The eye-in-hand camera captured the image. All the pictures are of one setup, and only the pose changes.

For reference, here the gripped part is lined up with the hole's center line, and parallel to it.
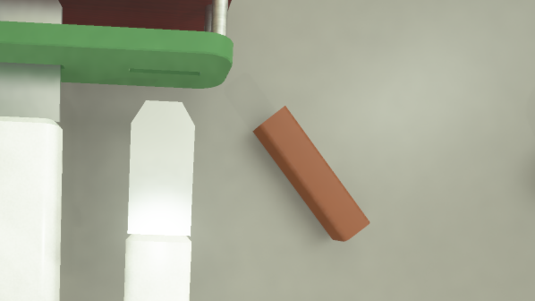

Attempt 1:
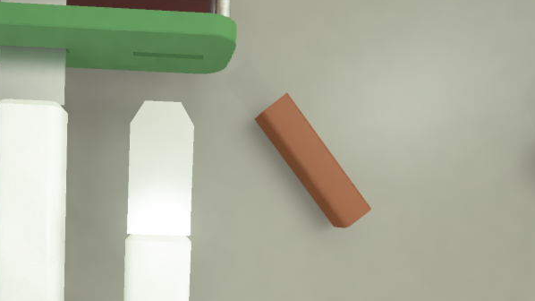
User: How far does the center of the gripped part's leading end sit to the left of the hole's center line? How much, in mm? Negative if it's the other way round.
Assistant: 1.5
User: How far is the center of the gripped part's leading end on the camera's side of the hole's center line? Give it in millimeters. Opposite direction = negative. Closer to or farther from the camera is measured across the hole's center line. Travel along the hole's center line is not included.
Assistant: 1.2
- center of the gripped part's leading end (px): [163, 101]

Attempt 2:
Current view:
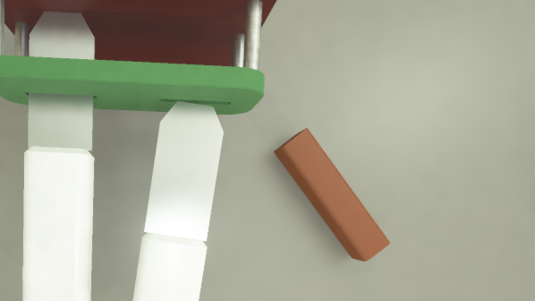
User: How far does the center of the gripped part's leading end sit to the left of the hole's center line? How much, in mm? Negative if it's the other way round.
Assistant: 0.0
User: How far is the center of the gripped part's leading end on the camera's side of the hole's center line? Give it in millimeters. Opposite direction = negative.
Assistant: 2.5
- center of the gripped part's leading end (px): [195, 104]

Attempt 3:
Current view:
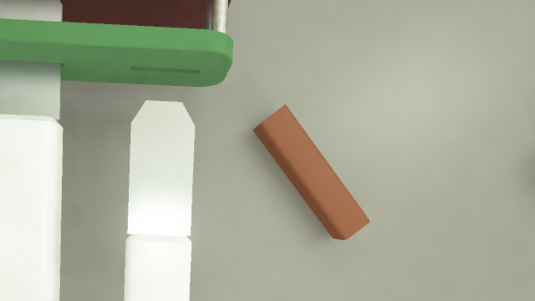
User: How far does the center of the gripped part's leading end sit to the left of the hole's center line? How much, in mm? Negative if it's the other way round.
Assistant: 0.0
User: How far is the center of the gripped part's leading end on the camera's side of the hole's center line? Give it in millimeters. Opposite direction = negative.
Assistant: 0.1
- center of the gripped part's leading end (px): [163, 101]

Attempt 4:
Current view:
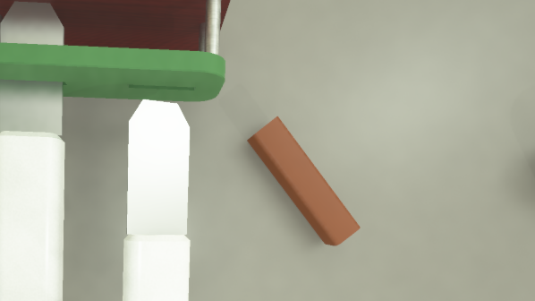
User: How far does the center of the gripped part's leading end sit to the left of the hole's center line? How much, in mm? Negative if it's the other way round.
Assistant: 0.3
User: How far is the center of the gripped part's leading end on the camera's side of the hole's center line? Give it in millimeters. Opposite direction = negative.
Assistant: 6.3
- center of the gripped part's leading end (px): [160, 101]

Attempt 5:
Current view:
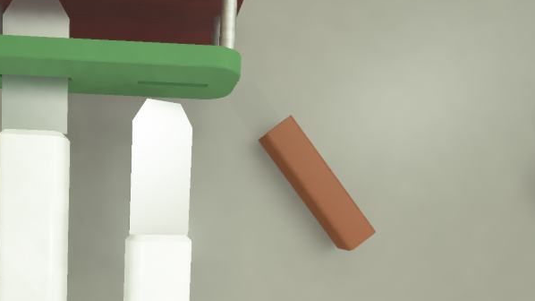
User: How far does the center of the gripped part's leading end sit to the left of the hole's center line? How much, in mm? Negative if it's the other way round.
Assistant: 2.7
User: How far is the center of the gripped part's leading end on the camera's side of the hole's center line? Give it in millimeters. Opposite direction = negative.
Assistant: -0.3
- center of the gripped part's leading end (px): [163, 101]

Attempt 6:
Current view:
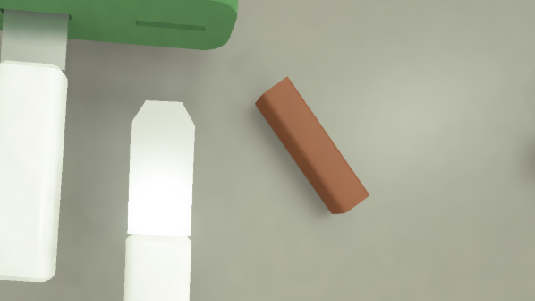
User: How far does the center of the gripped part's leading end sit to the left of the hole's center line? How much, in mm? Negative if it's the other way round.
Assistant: 0.5
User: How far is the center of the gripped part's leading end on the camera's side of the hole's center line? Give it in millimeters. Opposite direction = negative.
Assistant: 2.3
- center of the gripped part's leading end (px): [163, 101]

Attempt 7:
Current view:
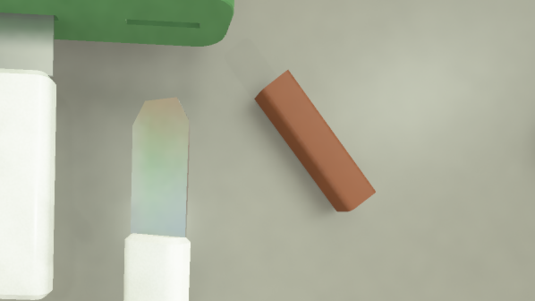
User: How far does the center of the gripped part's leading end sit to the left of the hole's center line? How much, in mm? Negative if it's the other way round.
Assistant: -0.1
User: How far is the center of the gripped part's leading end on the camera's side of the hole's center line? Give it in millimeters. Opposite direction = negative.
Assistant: -1.9
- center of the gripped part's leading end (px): [160, 99]
